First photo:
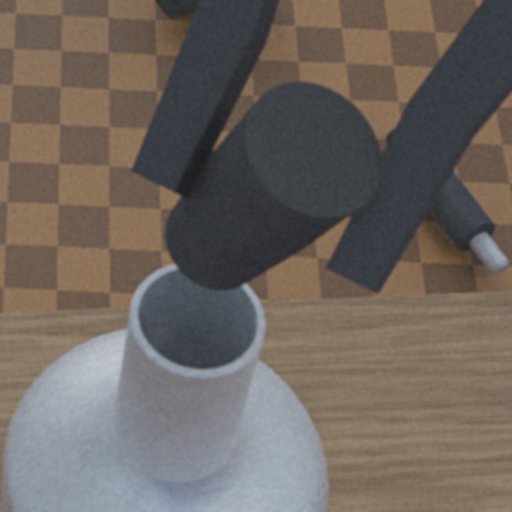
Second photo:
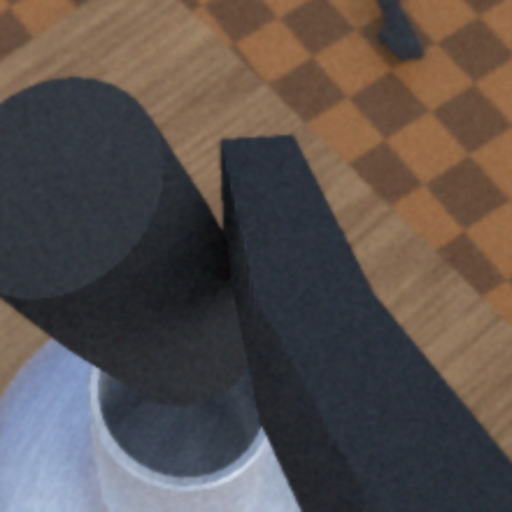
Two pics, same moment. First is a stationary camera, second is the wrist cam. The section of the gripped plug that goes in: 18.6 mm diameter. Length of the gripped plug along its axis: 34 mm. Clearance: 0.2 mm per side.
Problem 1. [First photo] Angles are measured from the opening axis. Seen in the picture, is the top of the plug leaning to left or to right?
right
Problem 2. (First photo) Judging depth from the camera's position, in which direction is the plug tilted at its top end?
Toward the camera's position
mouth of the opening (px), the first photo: (197, 317)
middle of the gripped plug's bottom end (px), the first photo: (213, 240)
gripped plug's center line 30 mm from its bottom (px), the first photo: (300, 160)
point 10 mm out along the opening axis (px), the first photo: (205, 282)
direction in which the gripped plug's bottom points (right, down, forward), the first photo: [-0.28, 0.42, 0.86]
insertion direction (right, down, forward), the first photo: [-0.03, 0.63, 0.78]
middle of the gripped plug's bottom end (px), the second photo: (185, 327)
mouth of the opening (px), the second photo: (181, 389)
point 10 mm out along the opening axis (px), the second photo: (182, 361)
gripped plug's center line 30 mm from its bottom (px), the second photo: (69, 203)
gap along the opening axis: 21.0 mm
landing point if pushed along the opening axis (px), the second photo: (182, 390)
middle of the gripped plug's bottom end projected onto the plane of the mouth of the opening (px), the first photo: (197, 316)
